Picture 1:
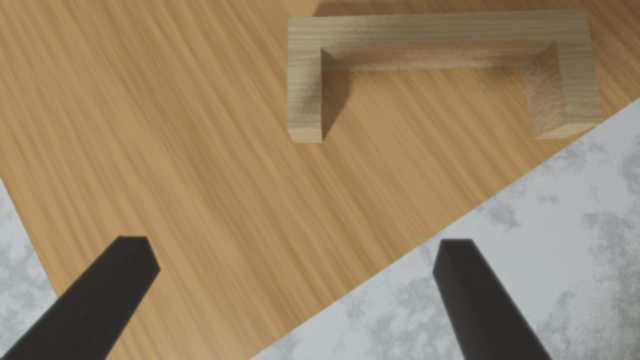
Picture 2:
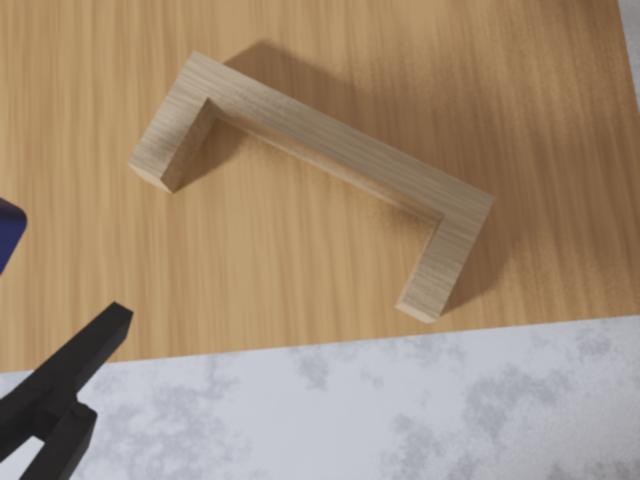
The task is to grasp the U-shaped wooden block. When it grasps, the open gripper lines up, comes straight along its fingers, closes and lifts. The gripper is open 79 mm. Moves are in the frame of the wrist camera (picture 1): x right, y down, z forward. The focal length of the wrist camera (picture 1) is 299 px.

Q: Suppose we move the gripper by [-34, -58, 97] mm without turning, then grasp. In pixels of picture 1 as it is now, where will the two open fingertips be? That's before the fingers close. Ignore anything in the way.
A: [185, 119] and [315, 118]

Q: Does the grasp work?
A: No.
